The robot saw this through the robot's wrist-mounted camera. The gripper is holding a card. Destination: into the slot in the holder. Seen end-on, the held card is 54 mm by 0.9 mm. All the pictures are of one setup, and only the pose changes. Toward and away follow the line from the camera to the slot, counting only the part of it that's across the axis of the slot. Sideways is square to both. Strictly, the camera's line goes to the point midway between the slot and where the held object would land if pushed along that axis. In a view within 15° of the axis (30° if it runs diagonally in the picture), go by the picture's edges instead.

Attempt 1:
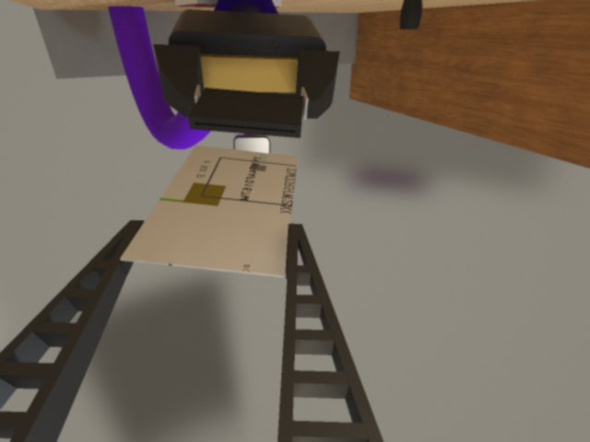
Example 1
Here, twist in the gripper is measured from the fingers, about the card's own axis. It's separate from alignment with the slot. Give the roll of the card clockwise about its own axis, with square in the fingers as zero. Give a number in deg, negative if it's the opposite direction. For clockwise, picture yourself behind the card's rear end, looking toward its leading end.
5
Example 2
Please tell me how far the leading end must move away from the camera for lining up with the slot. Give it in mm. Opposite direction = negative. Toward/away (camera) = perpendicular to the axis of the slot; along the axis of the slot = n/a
-6.0
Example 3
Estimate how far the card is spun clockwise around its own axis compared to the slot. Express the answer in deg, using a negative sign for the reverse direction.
1

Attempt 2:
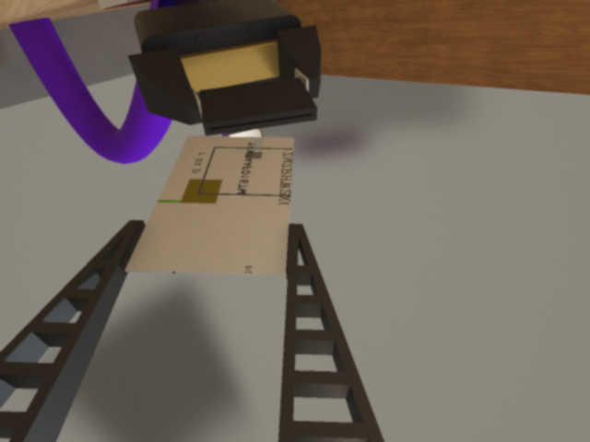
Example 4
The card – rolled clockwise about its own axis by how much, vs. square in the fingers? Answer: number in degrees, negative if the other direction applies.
0
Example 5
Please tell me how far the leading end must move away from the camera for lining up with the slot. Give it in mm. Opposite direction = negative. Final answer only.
-0.7
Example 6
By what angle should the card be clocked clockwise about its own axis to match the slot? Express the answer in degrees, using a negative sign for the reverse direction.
-2

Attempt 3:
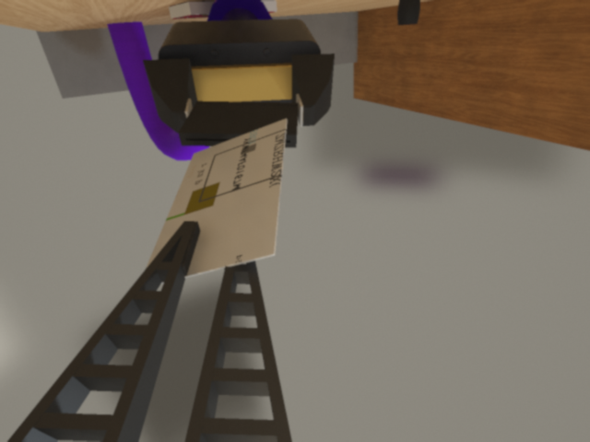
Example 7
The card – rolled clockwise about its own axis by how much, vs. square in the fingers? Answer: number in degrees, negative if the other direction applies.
-23
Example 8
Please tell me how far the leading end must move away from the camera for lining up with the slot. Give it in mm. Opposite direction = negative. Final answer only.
2.5
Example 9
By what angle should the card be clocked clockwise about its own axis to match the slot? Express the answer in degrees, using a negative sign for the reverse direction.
23
